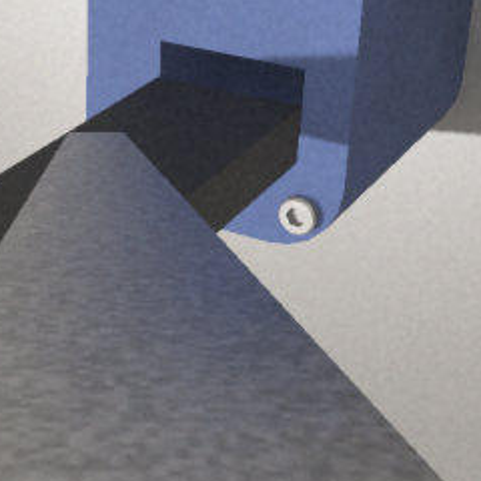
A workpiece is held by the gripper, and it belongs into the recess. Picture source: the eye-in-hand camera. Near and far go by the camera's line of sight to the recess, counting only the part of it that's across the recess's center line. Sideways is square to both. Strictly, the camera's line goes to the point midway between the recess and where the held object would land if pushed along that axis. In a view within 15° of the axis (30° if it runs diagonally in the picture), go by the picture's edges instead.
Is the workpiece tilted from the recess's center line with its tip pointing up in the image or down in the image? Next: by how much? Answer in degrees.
up, 0.8°

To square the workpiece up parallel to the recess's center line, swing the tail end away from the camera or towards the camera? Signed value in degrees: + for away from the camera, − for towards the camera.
+1.3

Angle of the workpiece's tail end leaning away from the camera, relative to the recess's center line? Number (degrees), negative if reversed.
-1.3

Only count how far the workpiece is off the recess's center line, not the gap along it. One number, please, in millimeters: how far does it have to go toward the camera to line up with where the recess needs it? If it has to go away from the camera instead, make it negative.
-1.5 mm

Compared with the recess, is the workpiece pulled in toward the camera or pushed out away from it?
Pulled in
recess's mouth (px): [229, 85]
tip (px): [226, 118]
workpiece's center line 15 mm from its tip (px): [170, 159]
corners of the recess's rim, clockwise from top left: [160, 40], [305, 69], [300, 132], [158, 100]
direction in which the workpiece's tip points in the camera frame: [0.53, -0.35, 0.78]
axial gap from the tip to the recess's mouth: 0.71 cm
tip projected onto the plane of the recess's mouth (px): [251, 101]
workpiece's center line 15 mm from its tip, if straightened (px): [167, 159]
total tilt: 1.6°
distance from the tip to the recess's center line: 0.36 cm
